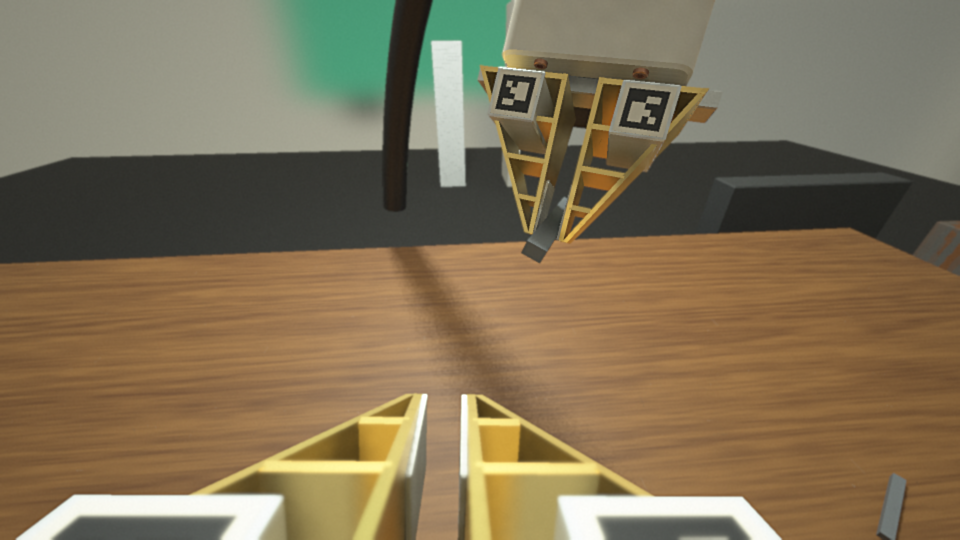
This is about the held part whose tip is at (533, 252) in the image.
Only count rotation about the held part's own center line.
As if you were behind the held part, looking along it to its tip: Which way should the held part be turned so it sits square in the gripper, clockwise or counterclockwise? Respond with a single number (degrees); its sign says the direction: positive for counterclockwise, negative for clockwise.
-16
